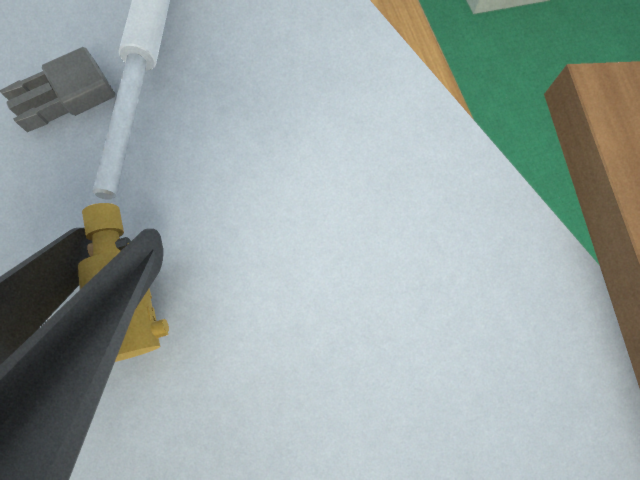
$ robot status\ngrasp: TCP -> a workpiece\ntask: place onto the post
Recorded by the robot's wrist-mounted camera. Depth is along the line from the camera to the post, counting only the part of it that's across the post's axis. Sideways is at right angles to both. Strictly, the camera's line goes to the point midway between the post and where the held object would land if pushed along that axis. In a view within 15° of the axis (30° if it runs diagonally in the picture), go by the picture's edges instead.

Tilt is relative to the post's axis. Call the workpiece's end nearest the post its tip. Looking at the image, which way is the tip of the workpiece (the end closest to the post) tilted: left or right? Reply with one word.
left
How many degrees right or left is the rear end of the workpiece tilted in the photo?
19° right.
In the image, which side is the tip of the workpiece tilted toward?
Left
